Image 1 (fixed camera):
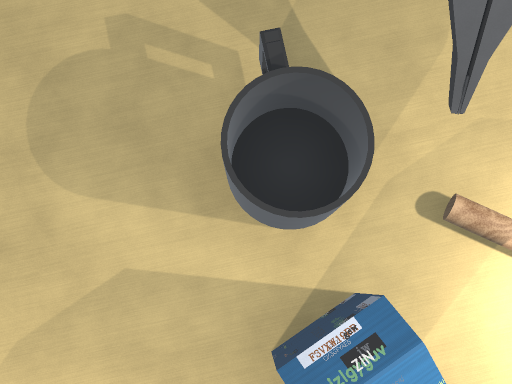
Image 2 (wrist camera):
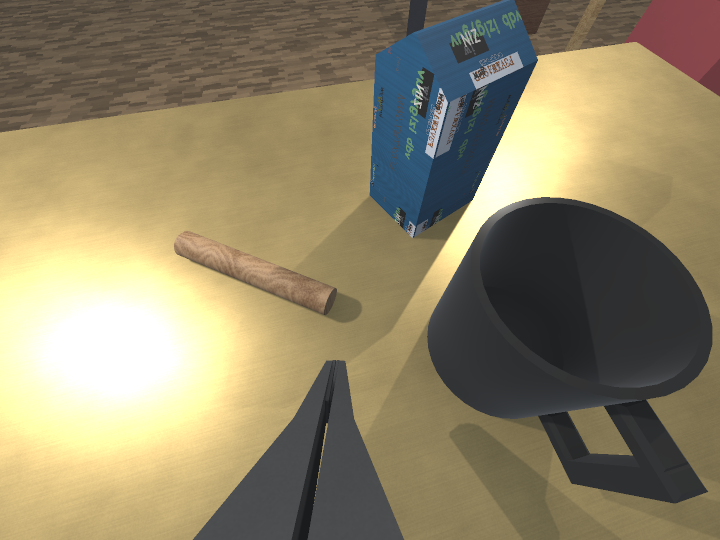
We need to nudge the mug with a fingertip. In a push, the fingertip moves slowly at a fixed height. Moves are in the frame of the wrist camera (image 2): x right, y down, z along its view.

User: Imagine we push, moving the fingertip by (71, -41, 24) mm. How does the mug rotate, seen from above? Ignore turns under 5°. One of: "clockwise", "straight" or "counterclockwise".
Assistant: clockwise

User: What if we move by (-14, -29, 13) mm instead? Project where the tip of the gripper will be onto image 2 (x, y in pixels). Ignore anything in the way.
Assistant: (307, 296)

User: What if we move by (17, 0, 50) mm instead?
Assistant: (373, 340)

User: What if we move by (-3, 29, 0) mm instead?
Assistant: (329, 440)

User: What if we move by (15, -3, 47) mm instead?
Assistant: (368, 336)
